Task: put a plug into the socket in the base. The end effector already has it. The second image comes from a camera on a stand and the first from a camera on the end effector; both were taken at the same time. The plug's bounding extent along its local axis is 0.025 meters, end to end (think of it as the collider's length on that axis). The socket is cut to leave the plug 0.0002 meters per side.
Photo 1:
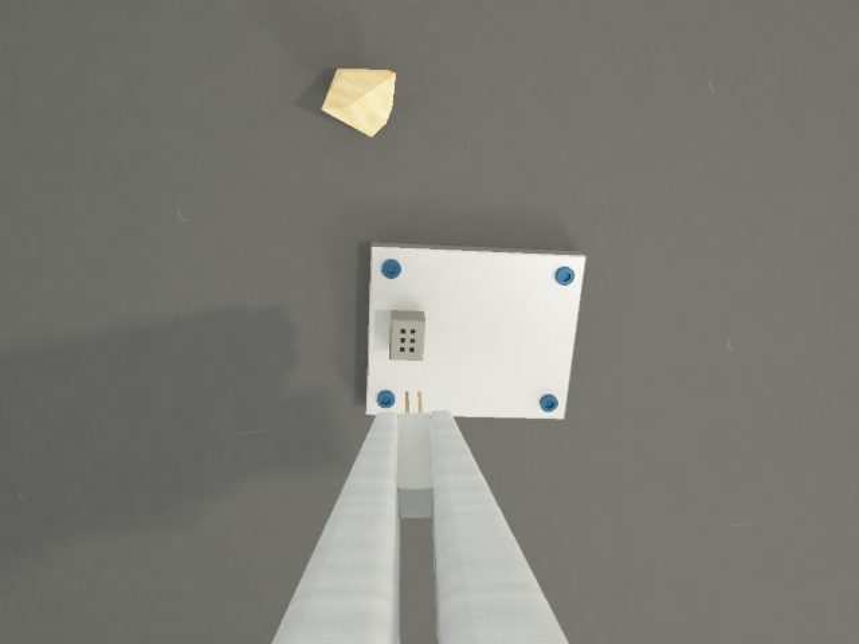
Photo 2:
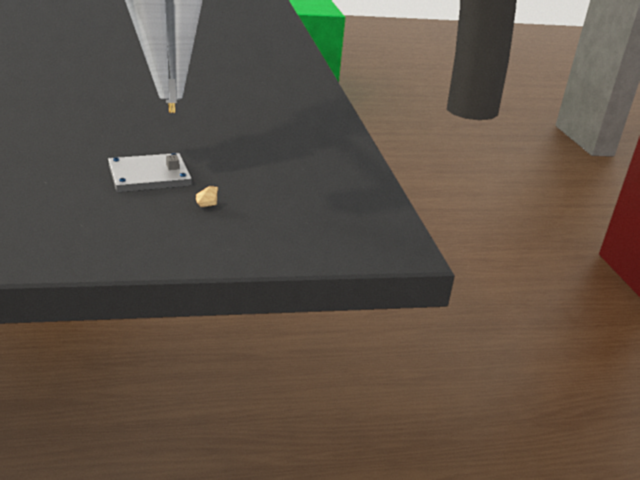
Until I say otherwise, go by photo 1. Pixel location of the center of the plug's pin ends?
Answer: [413, 401]
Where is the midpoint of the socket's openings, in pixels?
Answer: [407, 340]
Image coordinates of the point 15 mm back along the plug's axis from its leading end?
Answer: [414, 457]
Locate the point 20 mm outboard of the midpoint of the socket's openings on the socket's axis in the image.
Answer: [410, 369]
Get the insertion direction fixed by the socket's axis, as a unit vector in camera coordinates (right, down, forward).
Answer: [-0.07, -0.31, 0.95]
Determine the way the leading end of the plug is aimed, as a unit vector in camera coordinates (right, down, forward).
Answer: [-0.03, -0.60, 0.80]
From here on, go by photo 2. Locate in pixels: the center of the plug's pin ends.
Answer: [172, 112]
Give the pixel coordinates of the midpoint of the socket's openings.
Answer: [172, 157]
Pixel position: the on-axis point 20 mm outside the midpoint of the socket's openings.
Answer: [172, 134]
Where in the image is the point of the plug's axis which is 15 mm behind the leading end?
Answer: [170, 92]
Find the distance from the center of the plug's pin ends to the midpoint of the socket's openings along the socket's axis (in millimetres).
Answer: 38.8
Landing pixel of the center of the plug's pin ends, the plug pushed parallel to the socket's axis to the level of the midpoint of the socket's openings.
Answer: [173, 158]
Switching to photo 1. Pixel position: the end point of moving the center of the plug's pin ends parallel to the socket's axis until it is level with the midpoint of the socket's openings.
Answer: [406, 338]
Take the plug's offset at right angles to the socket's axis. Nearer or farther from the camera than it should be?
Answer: nearer
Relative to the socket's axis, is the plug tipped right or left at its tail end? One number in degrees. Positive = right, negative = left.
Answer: -4
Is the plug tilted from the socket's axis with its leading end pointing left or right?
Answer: right
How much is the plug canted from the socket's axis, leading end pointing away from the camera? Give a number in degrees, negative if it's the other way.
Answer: -19
